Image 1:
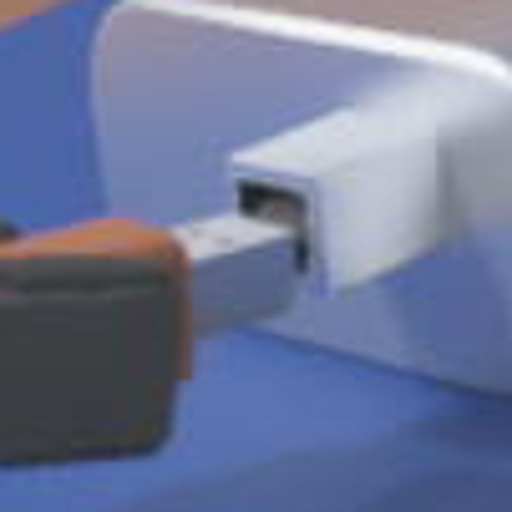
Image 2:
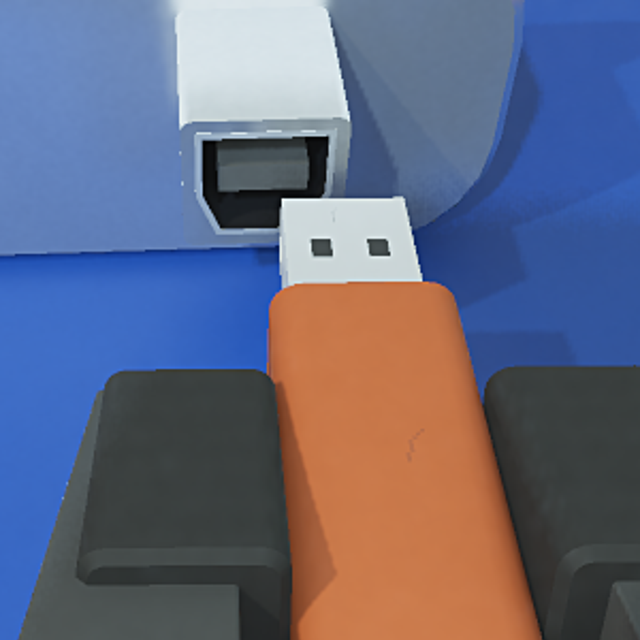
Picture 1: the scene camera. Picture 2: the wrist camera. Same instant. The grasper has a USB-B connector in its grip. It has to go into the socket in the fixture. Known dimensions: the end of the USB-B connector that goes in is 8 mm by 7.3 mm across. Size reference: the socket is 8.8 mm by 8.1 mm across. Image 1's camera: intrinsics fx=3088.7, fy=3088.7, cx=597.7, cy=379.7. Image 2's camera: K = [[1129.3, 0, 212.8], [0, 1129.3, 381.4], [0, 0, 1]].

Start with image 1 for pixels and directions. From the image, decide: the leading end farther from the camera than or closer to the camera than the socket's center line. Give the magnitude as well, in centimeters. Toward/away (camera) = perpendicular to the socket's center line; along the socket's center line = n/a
Closer, 0.40 cm

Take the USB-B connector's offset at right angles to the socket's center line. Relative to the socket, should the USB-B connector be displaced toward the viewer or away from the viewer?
Away from the viewer

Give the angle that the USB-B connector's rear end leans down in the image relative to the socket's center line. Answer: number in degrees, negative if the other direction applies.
-6

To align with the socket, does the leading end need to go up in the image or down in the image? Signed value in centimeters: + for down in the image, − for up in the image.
-0.24

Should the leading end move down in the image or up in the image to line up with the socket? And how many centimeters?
Up, 0.24 cm

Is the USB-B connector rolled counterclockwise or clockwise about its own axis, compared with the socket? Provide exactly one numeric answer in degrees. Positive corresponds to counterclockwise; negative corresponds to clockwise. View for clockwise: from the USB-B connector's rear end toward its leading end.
0

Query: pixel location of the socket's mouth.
(276, 228)

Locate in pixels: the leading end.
(265, 264)

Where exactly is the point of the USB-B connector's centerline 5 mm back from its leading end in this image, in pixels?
(219, 278)

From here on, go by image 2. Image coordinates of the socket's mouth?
(264, 184)

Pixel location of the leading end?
(338, 241)

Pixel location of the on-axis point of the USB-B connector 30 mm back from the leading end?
(390, 606)

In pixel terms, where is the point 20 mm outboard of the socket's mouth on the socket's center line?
(288, 397)

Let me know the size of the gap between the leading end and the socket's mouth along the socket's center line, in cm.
0.58 cm

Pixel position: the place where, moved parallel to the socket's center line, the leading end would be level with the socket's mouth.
(329, 187)

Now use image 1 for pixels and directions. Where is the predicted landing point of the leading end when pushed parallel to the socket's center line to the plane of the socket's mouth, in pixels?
(315, 242)

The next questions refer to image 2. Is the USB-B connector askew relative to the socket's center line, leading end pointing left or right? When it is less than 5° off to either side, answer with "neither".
neither
